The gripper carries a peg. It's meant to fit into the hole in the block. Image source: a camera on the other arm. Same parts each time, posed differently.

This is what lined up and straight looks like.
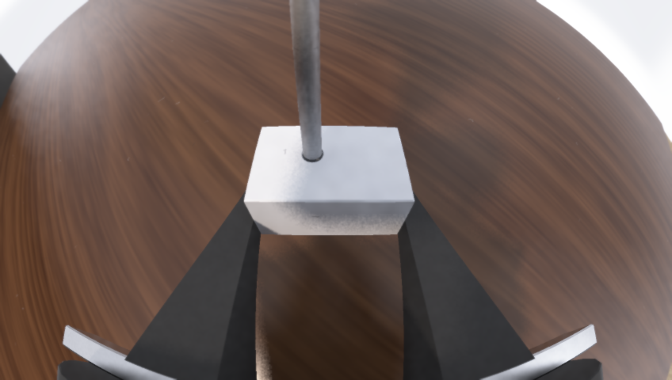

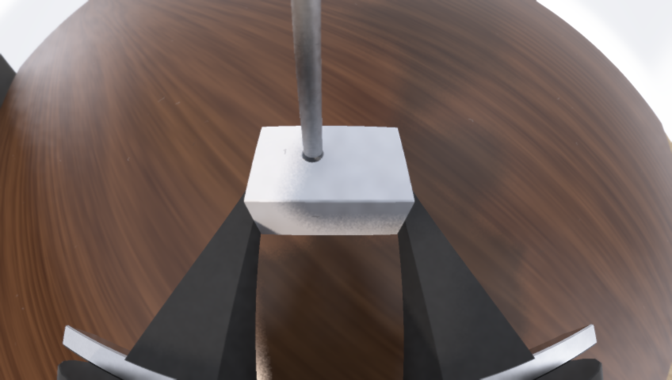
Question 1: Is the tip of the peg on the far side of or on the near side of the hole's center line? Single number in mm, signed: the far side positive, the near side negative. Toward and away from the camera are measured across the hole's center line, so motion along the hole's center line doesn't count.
0
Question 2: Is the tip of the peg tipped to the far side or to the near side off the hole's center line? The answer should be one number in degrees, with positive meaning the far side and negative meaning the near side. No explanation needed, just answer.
0
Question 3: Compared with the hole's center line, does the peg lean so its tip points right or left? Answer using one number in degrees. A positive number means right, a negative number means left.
0
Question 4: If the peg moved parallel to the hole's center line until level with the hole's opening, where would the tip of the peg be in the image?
(313, 154)
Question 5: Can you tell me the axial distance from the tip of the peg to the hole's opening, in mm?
1

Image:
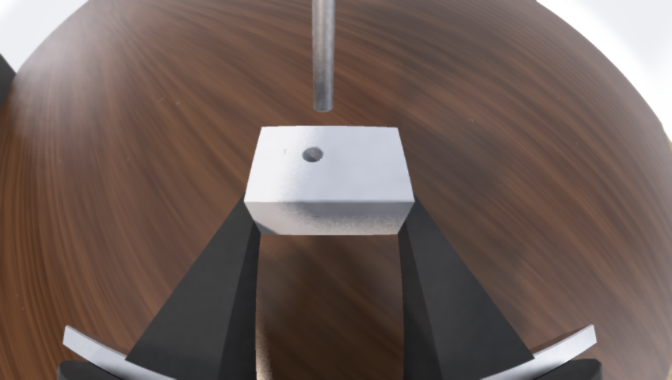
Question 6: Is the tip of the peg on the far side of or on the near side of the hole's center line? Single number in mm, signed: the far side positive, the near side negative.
+6
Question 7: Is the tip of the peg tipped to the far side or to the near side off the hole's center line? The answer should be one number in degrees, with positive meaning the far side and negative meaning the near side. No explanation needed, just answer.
-14
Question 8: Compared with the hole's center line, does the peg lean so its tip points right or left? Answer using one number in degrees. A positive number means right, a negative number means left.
-1
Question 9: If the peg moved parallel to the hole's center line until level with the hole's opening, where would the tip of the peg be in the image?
(323, 136)
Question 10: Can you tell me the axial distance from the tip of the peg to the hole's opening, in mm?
8

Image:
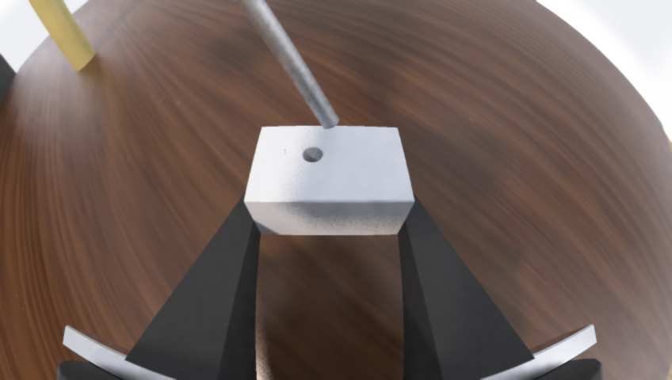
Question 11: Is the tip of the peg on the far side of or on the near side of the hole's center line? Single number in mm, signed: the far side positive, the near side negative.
+6
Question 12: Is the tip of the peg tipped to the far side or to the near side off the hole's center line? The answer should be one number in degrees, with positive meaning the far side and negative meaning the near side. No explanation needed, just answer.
-5
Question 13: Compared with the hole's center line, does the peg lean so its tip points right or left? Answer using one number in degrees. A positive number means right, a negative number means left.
+27
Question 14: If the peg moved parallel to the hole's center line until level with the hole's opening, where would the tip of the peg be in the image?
(331, 135)
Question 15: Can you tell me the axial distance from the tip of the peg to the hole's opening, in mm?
4
